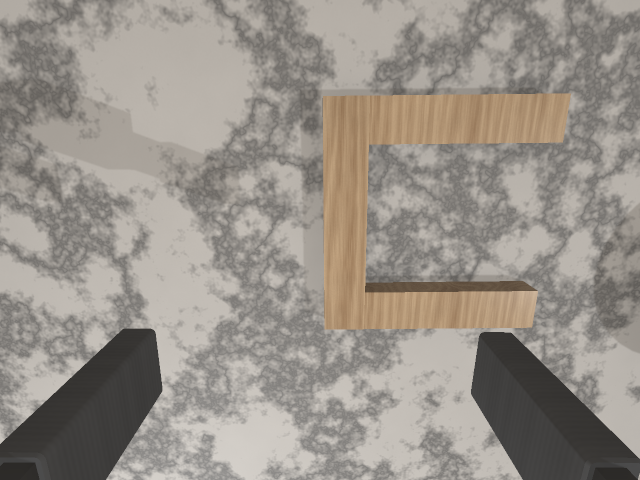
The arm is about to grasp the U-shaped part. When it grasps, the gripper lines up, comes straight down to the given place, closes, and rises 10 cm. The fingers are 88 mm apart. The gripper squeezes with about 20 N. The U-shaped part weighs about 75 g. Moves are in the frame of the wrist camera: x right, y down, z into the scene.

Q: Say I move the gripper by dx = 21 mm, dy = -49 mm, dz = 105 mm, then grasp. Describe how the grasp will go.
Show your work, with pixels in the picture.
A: Open fingertips: (278, 213) and (430, 215)
Their height above the table: 6 mm
Way in: clear.
The fingers overlap it by 9 mm from their tips.
Width at the pads: 24 mm
Once gripped, the pads press on it head-on.
Weight: about 75 g
Center of mass: (410, 219), 38 mm horizontally from the middle of where it's gripped
The pads can hold that.
Answer: It's held firmly, and lifts cleanly.
